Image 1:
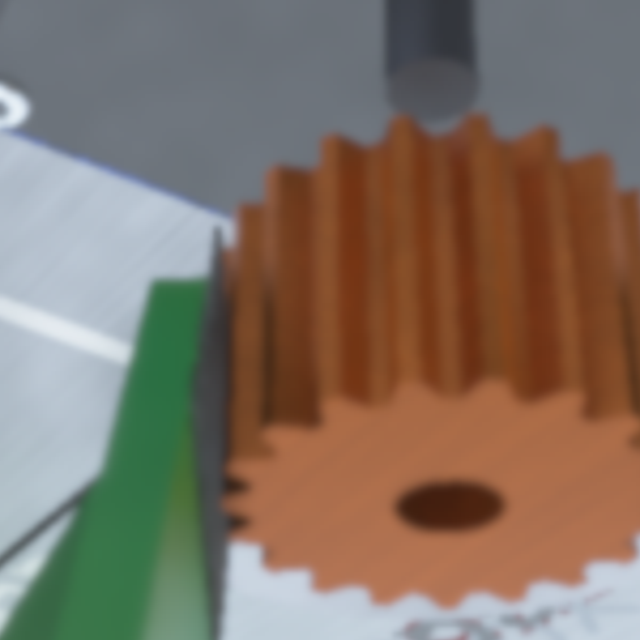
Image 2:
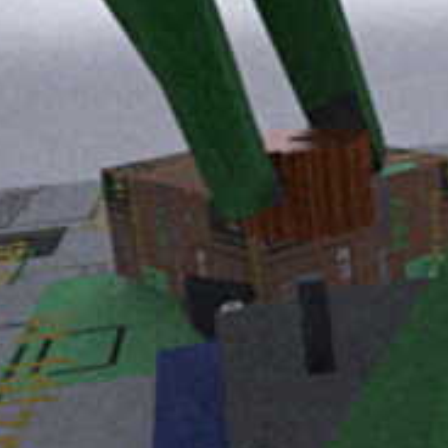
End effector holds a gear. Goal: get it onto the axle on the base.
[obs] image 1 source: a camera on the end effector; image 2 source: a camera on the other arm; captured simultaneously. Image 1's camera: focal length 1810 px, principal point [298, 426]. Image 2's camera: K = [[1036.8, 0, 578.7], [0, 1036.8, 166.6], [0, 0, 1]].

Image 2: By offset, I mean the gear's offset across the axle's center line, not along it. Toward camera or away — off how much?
2 mm toward the camera.
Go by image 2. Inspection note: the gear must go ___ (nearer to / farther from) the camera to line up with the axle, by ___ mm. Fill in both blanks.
Farther from, 2 mm
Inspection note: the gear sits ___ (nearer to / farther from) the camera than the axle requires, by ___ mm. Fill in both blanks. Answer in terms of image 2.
Nearer to, 2 mm
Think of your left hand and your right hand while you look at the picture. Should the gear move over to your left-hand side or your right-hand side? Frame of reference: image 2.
It should move over to the left-hand side.
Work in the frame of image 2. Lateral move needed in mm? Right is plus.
-2 mm
